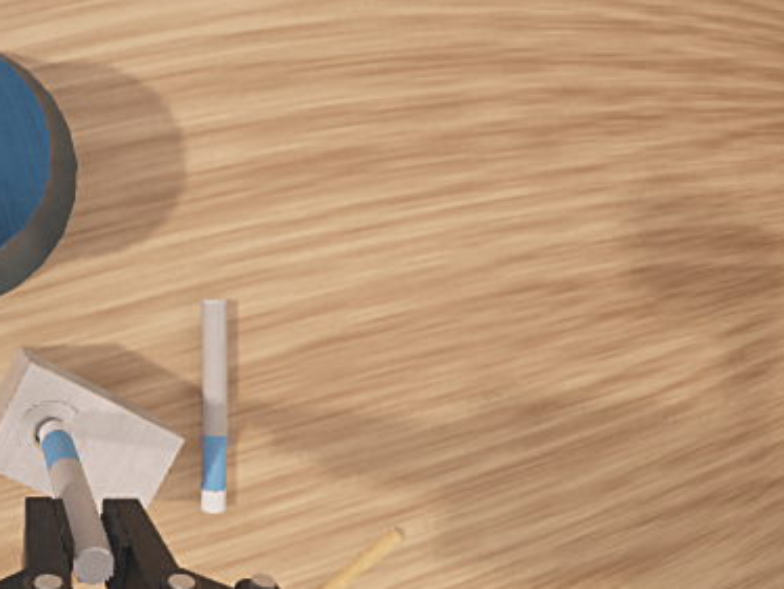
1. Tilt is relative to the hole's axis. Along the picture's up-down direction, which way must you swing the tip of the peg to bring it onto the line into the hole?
Downward

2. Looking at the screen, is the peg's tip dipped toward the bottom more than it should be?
No

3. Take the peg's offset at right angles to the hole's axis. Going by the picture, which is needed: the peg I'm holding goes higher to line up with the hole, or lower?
lower

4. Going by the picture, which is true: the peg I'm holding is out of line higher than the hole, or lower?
higher

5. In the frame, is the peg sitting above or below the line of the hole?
Above
